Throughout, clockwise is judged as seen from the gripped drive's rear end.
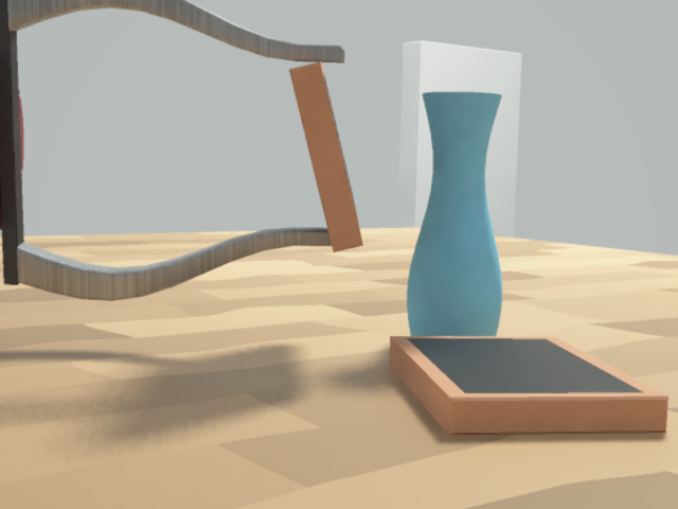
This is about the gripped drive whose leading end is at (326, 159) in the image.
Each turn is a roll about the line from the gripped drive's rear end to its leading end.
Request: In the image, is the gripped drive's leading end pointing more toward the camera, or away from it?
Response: Toward

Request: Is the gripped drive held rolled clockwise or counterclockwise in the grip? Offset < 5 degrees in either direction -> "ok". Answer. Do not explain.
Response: Clockwise

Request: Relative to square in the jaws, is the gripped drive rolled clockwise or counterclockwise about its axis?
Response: Clockwise
